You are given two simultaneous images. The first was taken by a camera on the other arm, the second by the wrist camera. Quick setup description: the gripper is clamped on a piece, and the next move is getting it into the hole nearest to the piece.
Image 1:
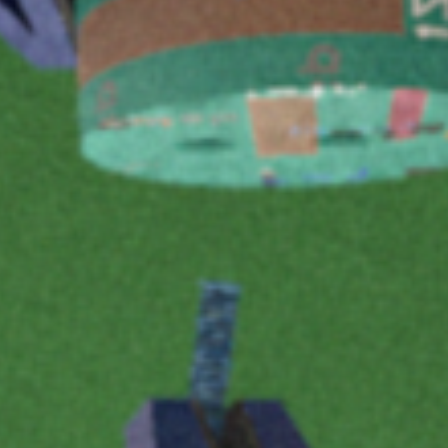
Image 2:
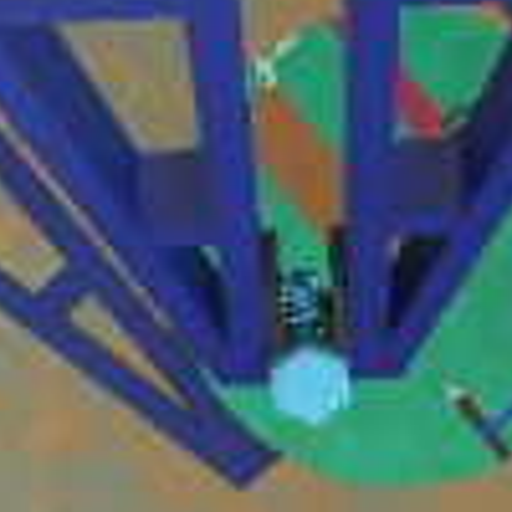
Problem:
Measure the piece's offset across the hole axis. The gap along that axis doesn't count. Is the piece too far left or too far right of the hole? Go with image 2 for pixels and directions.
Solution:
left
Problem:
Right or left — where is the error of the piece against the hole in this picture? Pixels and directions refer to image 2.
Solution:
Left
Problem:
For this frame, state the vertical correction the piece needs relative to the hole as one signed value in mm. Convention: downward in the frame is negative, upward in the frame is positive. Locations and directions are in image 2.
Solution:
-4.0 mm
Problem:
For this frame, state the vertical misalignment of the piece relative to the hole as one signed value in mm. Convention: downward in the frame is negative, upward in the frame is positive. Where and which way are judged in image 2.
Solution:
+4.0 mm
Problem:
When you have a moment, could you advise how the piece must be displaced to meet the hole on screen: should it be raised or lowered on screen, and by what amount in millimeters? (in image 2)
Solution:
Lowered, 4.0 mm
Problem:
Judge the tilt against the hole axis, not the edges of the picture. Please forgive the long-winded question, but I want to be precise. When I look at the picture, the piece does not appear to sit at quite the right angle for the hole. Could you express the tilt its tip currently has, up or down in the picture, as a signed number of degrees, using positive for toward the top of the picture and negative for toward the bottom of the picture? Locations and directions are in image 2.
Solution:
+18°
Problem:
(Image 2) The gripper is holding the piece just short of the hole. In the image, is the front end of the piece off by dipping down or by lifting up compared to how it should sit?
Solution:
up
